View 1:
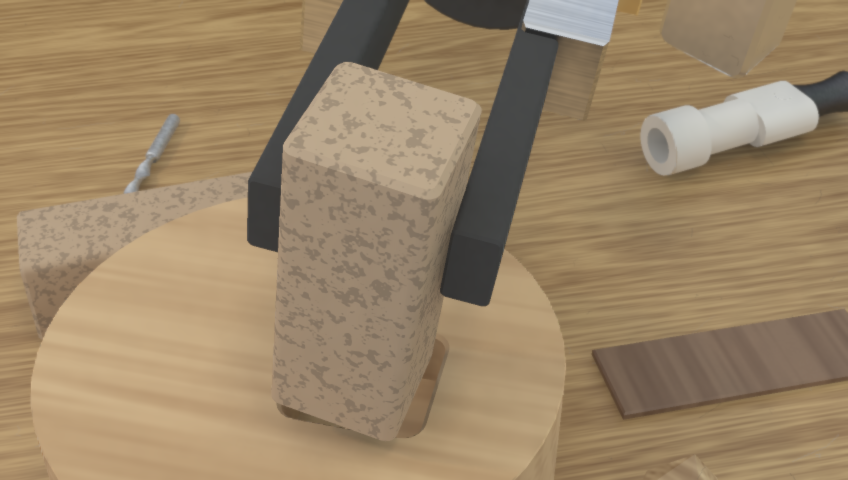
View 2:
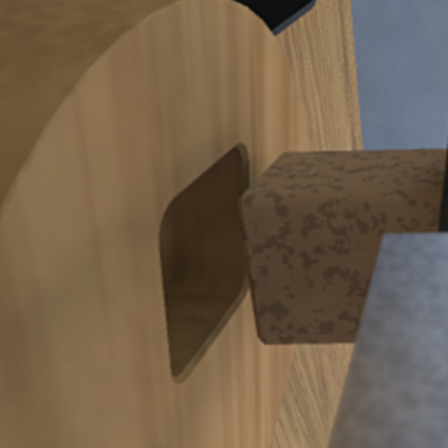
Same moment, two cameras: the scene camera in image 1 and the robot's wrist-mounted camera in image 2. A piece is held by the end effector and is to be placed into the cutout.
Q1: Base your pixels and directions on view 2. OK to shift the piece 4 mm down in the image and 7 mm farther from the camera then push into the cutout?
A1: No. That move goes the wrong way. Swing the piece's back end 10° down in the image, pivoting on its tip. Roll it 5° counterclockwise, as seen from its back end. Move the piece 4 mm down in the image and 7 mm closer to the camera. Then push it straight in.

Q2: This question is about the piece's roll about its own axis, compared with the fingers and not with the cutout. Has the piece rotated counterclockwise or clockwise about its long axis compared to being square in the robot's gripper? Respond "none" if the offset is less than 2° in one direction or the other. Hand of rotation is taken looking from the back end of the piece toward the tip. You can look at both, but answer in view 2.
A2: Clockwise
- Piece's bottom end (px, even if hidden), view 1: (353, 375)
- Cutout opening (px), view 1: (365, 373)
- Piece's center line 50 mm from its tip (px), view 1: (373, 221)
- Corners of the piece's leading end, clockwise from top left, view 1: (321, 315), (428, 352), (388, 441), (274, 400)
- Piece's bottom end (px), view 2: (269, 243)
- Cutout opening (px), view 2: (213, 257)
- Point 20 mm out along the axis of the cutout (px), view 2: (321, 273)
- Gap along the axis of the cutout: 7 mm
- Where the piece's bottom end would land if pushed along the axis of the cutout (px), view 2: (231, 237)
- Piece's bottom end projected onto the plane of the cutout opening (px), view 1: (354, 398)

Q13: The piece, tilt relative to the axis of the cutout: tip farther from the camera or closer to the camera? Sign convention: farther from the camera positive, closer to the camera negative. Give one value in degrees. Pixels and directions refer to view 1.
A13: 7

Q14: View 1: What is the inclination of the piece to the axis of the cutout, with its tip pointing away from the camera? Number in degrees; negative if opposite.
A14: 7
